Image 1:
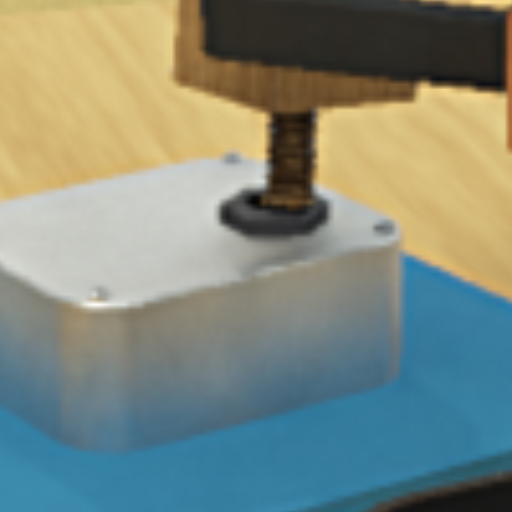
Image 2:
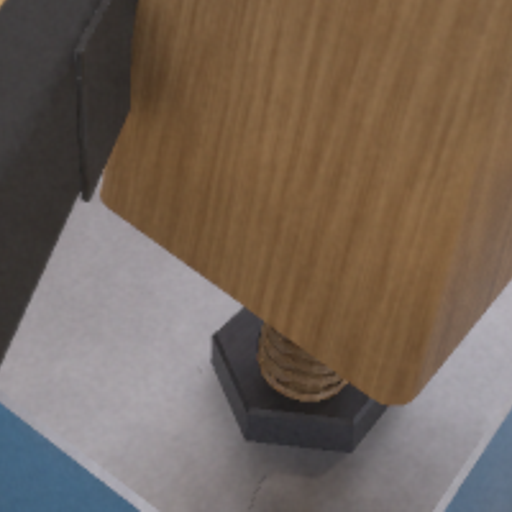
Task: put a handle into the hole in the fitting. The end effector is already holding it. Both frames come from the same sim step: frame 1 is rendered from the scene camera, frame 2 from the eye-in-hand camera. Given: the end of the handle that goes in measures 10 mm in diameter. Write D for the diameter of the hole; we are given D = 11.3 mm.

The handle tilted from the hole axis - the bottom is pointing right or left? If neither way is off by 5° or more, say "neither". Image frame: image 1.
neither
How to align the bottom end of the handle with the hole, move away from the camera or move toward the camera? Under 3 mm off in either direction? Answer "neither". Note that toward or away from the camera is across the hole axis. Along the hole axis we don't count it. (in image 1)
neither
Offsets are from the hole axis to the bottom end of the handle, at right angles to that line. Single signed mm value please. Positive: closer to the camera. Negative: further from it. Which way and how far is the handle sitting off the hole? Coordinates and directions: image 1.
2
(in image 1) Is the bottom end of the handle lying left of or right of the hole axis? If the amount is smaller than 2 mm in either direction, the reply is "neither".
Right
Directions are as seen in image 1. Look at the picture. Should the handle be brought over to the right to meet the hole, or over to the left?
left
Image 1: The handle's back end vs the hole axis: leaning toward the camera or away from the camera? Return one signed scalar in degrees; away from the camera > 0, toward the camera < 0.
6
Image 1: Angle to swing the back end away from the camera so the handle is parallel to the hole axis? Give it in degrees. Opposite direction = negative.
-6
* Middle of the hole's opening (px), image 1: (274, 201)
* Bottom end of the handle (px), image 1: (289, 200)
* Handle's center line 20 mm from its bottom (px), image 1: (294, 93)
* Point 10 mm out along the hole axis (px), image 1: (274, 149)
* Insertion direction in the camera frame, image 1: [0.03, 0.92, 0.39]
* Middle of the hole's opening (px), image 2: (311, 343)
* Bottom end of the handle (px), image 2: (303, 362)
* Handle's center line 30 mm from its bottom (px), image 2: (363, 117)
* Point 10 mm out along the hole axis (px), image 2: (318, 267)
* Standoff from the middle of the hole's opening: 1 mm
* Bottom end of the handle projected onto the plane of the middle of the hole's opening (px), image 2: (303, 367)
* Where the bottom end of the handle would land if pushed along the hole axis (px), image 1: (289, 204)
